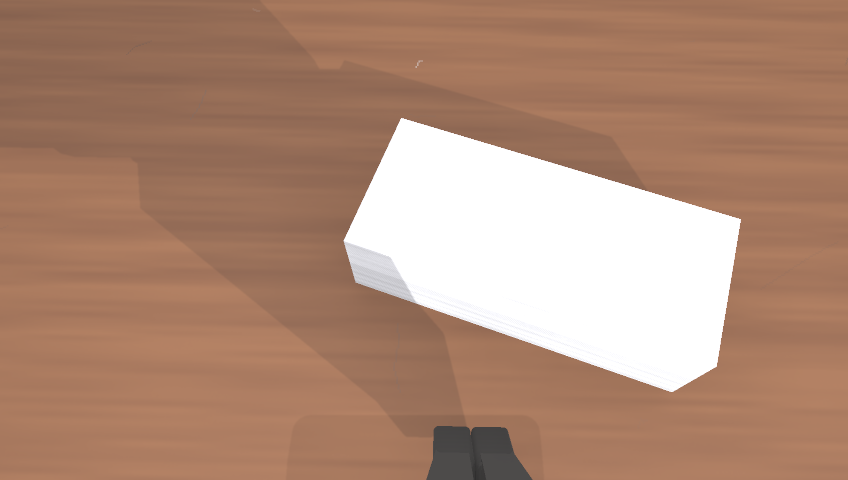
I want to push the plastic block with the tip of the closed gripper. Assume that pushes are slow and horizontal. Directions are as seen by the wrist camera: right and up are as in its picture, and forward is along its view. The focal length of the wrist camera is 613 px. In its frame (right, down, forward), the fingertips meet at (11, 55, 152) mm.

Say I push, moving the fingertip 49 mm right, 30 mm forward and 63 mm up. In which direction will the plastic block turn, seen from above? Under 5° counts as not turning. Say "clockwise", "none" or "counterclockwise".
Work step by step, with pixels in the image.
The push goes from (469, 462) to (628, 212).
In the image, it goes mostly up.
The center of mass is at (534, 253).
The push's line passes right of the center of mass.
Pushing up, right of the center of mass, turns it counterclockwise.
Answer: counterclockwise

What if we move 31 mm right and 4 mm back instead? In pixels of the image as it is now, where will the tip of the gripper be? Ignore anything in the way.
(599, 468)
